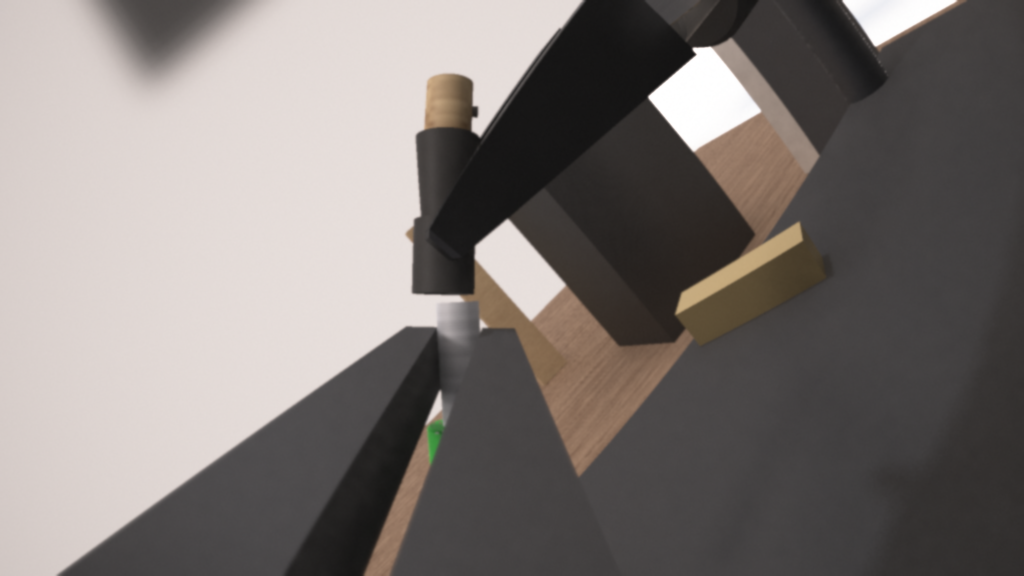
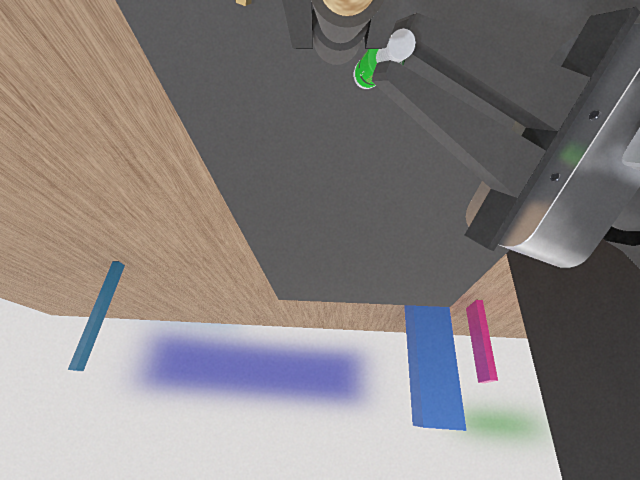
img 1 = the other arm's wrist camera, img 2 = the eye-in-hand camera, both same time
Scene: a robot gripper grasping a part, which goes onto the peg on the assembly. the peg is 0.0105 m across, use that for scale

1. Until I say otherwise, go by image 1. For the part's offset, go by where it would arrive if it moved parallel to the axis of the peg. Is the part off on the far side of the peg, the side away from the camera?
Yes

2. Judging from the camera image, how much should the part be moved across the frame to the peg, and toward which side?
3.7 mm toward the right

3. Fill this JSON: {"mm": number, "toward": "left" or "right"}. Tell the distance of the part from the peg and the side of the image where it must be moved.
{"mm": 3.7, "toward": "right"}

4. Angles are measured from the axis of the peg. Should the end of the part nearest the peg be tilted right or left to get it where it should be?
right
